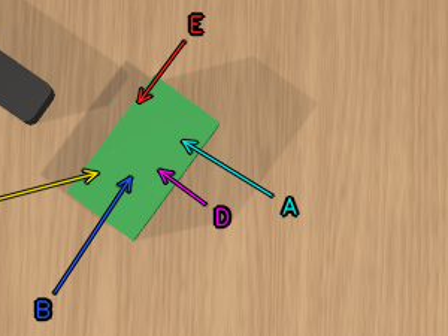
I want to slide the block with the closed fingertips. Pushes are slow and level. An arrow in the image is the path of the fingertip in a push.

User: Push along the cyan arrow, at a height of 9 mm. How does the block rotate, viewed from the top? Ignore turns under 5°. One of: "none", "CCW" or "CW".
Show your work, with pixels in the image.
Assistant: The push goes from (271, 195) to (183, 141).
In the image, it goes mostly left.
The center of mass is at (144, 158).
The push's line passes above the center of mass.
Pushing left, above the center of mass, turns it counterclockwise.
Answer: CCW
